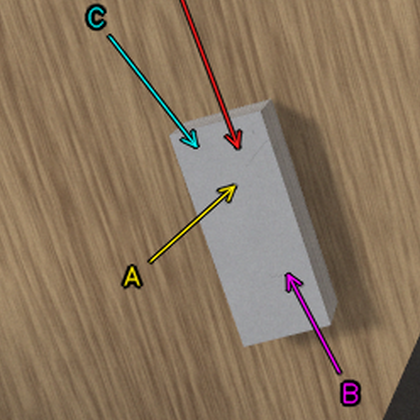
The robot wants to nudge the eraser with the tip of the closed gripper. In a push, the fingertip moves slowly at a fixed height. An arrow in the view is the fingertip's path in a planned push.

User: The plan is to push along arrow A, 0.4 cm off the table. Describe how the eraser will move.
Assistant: It slides, and turns clockwise by about 25° (seen from above).
